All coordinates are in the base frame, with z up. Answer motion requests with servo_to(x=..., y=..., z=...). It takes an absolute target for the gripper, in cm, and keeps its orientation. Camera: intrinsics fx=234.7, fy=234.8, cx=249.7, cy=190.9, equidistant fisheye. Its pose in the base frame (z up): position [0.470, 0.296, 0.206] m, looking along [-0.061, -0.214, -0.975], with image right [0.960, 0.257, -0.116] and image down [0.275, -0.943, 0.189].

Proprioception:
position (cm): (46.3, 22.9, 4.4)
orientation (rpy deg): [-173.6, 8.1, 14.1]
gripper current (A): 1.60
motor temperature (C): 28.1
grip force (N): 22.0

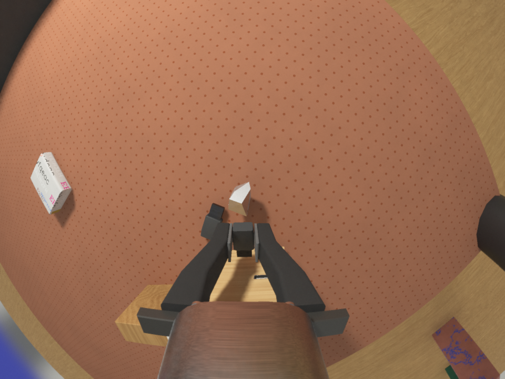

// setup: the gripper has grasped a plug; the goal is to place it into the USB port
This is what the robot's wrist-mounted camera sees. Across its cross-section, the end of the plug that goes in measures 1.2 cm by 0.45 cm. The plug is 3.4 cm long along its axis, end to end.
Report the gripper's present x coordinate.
46.3

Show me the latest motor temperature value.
28.1 C

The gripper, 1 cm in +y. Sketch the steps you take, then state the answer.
Now at (46.3, 22.9, 4.4)
Move by (0.0, 1.0, 0.0)
x: 46.3 + 0.0 = 46.3
y: 22.9 + 1.0 = 23.9
z: 4.4 + 0.0 = 4.4
So: servo_to(x=46.3, y=23.9, z=4.4)
